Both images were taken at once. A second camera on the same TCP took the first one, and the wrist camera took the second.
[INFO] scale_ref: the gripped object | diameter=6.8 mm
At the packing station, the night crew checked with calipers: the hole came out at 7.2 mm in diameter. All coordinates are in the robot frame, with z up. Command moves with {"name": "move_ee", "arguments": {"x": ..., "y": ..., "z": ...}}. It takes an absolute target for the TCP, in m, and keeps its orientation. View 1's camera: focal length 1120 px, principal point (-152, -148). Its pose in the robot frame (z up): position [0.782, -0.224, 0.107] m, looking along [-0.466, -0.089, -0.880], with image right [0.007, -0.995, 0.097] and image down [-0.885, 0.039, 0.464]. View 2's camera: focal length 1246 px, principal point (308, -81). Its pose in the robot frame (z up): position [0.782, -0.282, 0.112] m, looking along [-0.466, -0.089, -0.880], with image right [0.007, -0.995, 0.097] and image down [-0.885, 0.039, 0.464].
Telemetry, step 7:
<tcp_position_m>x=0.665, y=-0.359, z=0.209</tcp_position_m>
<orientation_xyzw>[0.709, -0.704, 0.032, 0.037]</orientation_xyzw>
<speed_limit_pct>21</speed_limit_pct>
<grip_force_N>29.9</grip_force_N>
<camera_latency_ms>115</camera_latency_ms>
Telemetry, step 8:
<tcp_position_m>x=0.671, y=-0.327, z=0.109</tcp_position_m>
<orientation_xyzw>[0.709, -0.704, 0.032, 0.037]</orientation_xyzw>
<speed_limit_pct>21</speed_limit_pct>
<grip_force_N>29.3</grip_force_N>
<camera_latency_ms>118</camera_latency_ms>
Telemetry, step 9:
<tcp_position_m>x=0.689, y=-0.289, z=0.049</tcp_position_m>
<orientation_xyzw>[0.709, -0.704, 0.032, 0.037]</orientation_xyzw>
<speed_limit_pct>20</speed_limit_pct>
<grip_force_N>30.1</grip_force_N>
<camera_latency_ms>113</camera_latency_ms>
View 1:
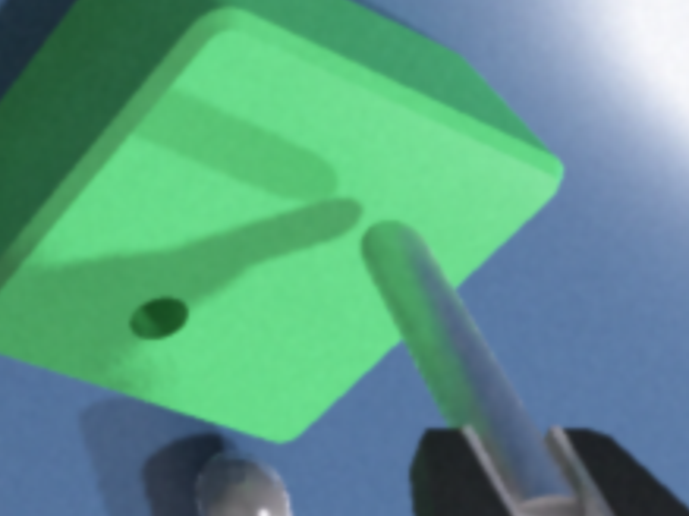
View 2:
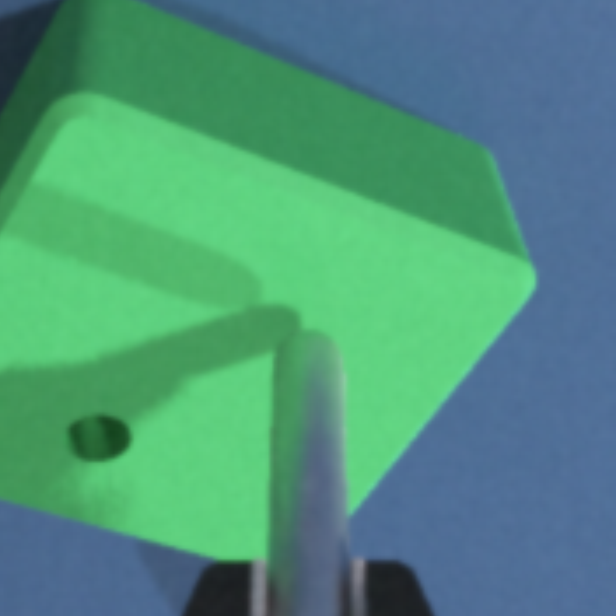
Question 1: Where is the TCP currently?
x=0.689, y=-0.289, z=0.049
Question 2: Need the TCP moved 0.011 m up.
{"name": "move_ee", "arguments": {"x": 0.689, "y": -0.289, "z": 0.060}}
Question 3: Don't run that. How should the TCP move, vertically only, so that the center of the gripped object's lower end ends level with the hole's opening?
{"name": "move_ee", "arguments": {"x": 0.689, "y": -0.289, "z": 0.046}}
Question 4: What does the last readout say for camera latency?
113 ms
